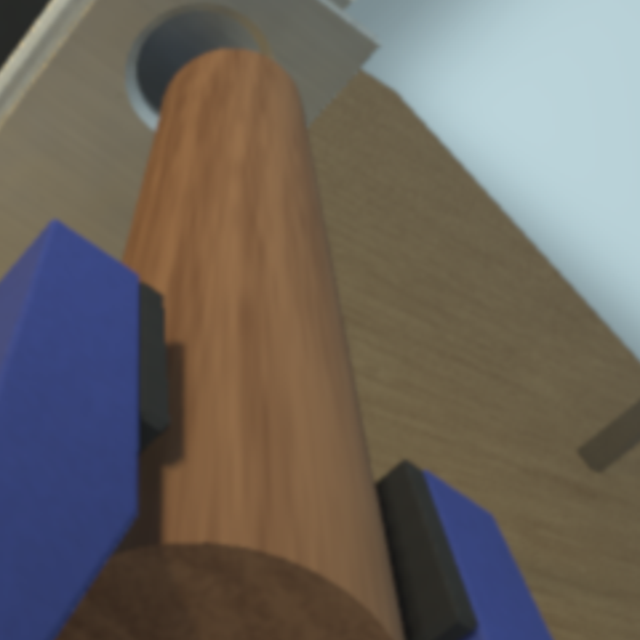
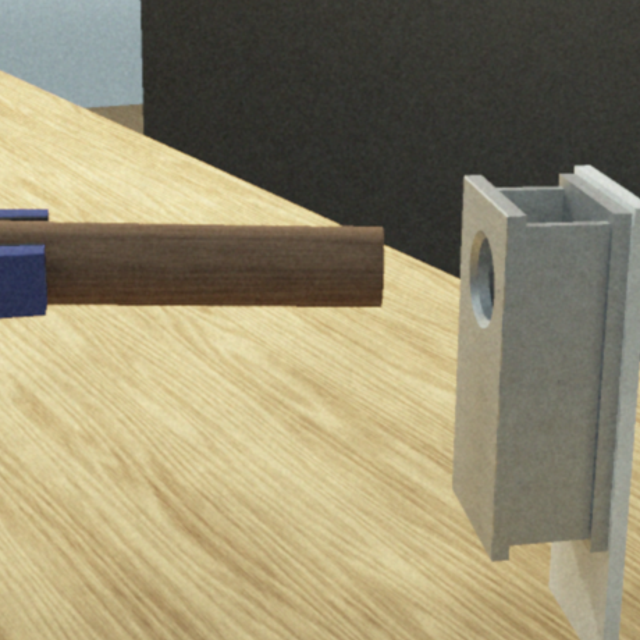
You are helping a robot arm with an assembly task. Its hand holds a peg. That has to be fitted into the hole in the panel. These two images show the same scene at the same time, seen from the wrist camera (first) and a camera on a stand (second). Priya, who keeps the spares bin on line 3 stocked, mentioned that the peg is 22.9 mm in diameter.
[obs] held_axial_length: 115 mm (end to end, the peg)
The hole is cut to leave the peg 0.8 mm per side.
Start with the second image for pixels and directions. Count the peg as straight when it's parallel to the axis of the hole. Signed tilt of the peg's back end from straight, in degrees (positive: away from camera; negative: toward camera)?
+7°
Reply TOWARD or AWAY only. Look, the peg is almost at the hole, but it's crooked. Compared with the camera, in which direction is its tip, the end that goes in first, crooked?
TOWARD
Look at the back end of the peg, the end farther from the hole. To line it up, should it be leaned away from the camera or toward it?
Toward it
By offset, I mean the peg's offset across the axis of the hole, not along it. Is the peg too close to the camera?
Yes.
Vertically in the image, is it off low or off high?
High
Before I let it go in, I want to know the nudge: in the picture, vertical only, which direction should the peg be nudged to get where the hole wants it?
Down
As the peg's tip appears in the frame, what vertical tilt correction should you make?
Tip tilted up
